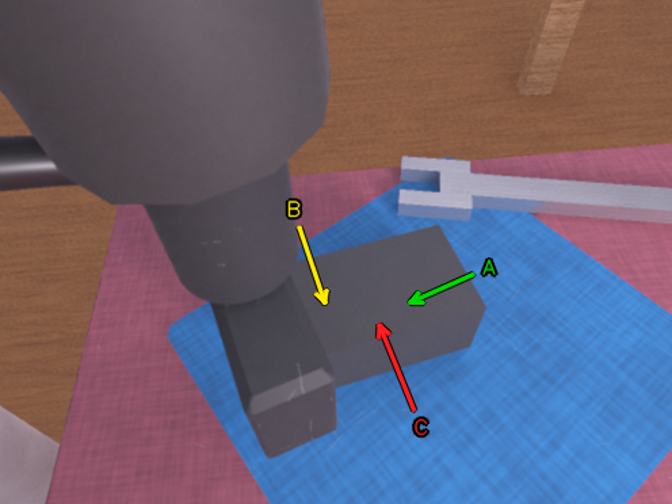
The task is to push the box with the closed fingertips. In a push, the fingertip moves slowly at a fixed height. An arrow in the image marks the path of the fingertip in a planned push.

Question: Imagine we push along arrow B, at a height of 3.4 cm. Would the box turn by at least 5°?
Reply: Yes
